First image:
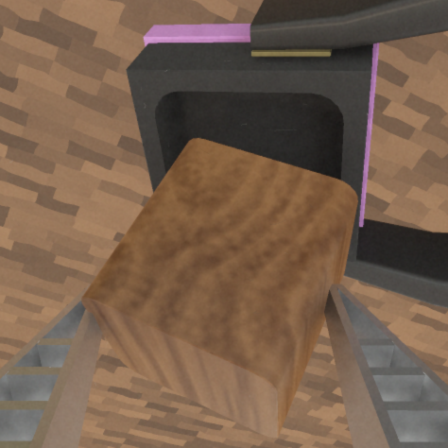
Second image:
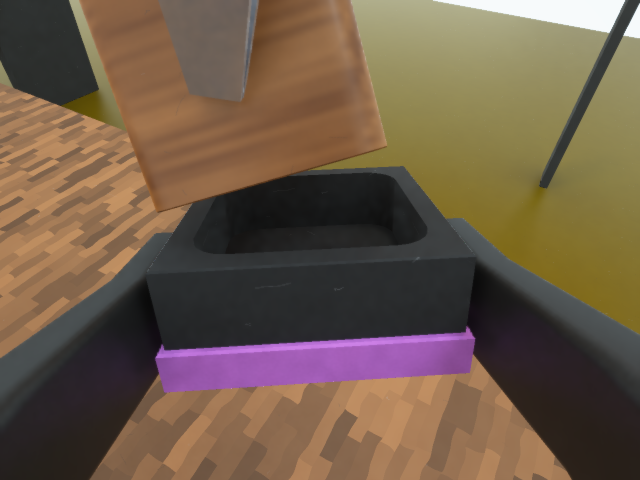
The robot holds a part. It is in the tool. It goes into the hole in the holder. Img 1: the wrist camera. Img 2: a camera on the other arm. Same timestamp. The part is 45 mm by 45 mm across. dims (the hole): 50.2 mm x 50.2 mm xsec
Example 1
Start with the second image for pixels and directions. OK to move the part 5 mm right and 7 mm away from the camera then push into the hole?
No. Tilt the part's tail end 13 degrees right and 15 degrees toward the camera, pivoting on its leading end. Twist it 6 degrees counterclockwise, as seen from its tail end. Then make that move, and slide it straight in.

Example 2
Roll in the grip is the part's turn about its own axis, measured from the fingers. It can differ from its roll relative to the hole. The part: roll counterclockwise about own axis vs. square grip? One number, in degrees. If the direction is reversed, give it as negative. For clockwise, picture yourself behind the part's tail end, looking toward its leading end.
6
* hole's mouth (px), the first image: (249, 173)
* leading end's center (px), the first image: (269, 212)
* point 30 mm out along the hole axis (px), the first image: (225, 246)
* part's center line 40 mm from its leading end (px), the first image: (201, 342)
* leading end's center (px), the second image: (285, 174)
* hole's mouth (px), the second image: (310, 204)
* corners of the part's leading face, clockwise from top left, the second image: (145, 216), (224, 190), (378, 146), (389, 146)
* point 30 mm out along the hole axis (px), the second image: (303, 76)
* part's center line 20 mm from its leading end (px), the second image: (258, 84)
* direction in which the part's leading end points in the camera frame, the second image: [0.27, 0.94, 0.19]
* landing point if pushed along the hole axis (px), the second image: (288, 216)
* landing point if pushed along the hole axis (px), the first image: (275, 190)
